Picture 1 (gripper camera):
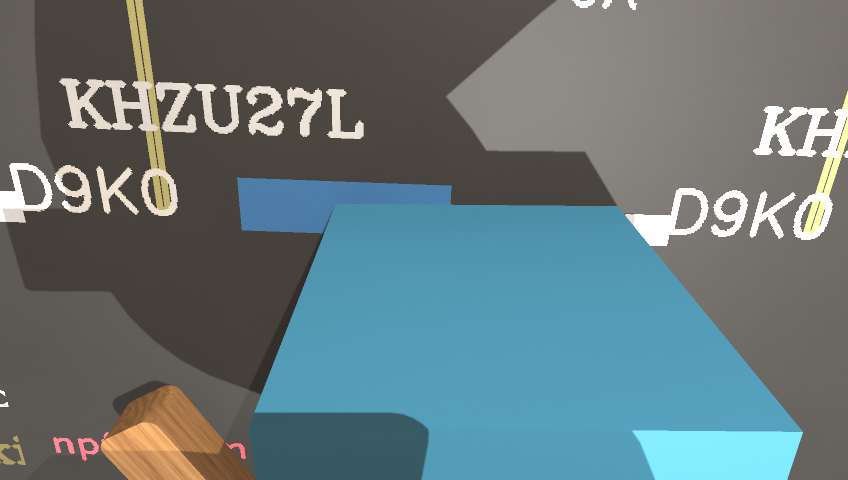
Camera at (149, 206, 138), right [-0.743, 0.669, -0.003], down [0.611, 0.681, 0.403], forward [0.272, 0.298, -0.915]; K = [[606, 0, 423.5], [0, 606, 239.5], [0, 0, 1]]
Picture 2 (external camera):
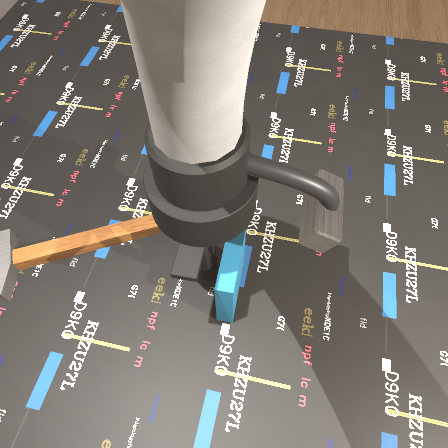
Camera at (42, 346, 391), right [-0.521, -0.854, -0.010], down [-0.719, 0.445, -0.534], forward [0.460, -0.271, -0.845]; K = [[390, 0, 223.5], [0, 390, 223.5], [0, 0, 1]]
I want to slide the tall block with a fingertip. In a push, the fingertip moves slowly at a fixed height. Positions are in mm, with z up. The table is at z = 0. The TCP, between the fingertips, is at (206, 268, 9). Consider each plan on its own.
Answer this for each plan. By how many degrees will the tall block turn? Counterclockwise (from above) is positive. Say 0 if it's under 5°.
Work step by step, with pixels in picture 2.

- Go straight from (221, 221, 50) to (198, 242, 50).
Center of mass: (230, 274)
Path: (240, 222) to (235, 248)
The line of the push goes through the center of mass.
That leaves almost no lever to turn it.
Answer: 0

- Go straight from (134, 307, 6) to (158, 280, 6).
Center of mass: (230, 274)
Path: (213, 349) to (223, 315)
Looking along the push, its line passes 1 mm right of the center of mass.
That leaves almost no lever to turn it.
Answer: 0
